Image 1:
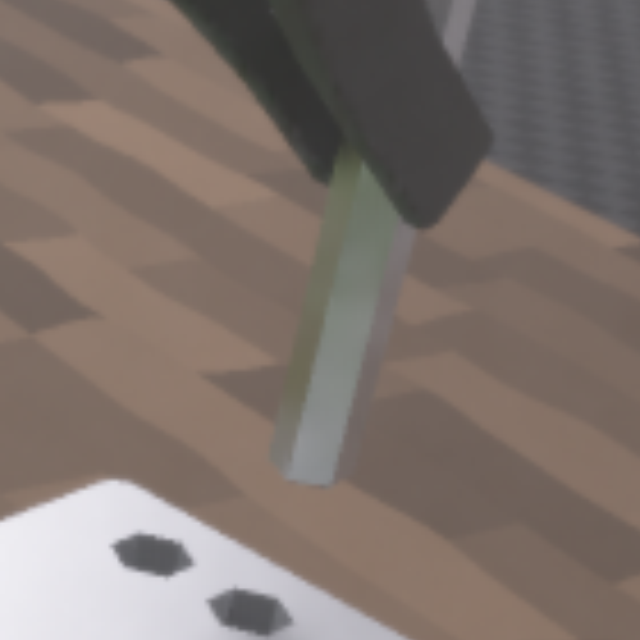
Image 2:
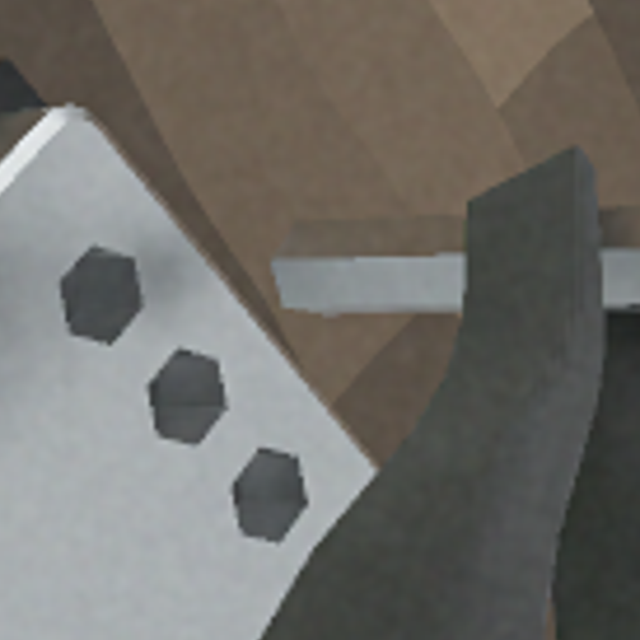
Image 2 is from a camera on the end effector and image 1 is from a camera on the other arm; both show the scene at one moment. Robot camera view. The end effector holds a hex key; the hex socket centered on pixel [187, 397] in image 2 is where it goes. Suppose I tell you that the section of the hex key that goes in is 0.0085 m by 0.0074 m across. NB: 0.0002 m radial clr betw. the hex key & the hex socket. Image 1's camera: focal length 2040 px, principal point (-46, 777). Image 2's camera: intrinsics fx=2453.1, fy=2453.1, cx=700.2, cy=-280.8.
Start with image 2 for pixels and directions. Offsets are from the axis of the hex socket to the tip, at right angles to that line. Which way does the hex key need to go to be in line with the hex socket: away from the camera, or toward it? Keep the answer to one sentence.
It needs to go toward the camera.
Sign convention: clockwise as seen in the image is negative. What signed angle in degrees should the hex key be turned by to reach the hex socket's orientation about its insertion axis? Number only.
-5.5
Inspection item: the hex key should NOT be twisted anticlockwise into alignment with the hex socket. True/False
True
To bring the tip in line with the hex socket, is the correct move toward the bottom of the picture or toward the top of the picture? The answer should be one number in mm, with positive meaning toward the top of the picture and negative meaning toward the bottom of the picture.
-11.0
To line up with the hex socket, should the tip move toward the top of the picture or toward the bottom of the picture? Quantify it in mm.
down, 11.0 mm
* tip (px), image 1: (309, 470)
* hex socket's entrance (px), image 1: (250, 611)
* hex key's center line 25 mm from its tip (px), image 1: (368, 228)
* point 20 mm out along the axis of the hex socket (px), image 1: (293, 426)
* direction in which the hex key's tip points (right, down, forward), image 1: [-0.11, 0.80, 0.59]
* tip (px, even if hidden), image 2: (305, 268)
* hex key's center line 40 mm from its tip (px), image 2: (625, 259)
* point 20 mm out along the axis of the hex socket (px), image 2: (328, 402)
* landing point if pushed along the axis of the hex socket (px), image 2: (235, 269)
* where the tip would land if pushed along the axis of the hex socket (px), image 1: (287, 560)
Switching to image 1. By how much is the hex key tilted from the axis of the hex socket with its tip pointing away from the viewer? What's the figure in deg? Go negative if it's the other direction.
0.0
